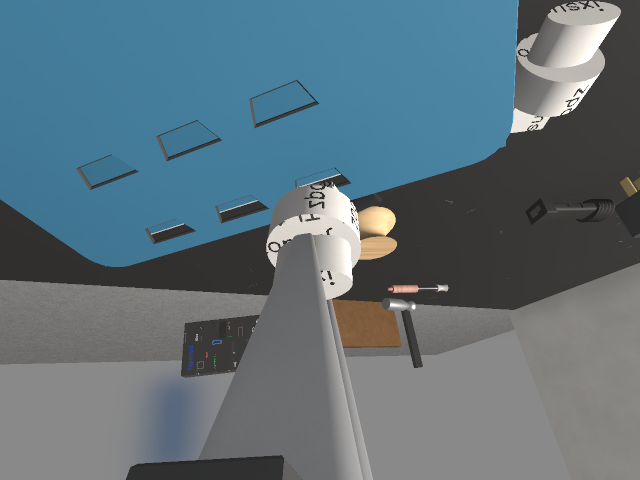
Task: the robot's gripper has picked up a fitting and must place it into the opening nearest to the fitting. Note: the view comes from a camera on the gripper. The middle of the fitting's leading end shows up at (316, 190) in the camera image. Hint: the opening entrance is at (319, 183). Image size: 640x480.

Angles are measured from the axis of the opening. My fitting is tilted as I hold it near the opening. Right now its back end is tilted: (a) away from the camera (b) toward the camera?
b
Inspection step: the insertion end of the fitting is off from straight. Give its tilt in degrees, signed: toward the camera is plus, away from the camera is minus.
-8°
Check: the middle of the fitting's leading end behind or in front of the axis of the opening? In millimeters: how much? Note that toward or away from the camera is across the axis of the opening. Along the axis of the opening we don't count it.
Behind, 2.3 mm
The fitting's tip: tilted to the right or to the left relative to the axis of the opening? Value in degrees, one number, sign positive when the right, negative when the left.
+3
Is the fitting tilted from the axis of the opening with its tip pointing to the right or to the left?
Right
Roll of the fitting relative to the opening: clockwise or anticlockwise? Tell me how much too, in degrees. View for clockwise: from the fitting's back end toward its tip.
Clockwise, 8°
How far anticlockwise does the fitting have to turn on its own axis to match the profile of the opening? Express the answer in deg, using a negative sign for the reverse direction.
+8
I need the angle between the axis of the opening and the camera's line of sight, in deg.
40°
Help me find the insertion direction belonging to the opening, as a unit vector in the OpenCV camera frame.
[-0.03, -0.76, 0.65]
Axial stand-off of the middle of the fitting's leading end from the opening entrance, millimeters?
2.3 mm
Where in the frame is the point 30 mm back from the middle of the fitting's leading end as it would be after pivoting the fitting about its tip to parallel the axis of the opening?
(318, 239)
